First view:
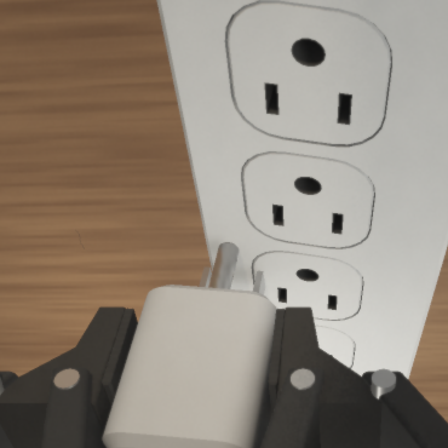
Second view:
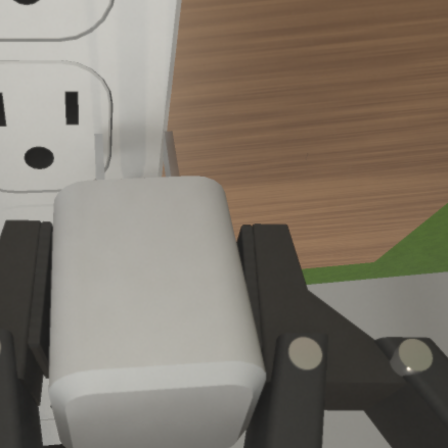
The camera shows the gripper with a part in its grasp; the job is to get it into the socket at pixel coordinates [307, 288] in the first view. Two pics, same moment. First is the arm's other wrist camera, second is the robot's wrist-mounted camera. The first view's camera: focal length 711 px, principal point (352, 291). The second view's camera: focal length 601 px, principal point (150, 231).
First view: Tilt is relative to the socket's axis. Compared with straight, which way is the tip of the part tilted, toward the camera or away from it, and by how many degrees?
Away from the camera, 3°
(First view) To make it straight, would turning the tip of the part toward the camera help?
Yes
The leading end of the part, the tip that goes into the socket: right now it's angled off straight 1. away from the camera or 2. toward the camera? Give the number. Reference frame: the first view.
1
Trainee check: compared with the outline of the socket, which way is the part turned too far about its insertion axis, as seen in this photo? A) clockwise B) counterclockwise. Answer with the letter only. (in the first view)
B
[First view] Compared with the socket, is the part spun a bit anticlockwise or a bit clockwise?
anticlockwise
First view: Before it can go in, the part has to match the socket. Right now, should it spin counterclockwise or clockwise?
clockwise
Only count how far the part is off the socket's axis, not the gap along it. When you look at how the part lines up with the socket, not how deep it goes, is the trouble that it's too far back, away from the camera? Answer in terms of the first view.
No
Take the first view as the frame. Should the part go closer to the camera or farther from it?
Farther
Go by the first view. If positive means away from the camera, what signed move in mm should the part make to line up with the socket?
+4.5 mm
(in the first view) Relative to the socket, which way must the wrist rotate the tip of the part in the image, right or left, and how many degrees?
Right, 2 degrees
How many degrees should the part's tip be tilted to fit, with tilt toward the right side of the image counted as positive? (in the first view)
2°
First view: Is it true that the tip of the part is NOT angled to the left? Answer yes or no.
no
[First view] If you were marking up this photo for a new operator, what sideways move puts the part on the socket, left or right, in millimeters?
Right, 18.7 mm
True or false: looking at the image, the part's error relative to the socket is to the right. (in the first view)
False
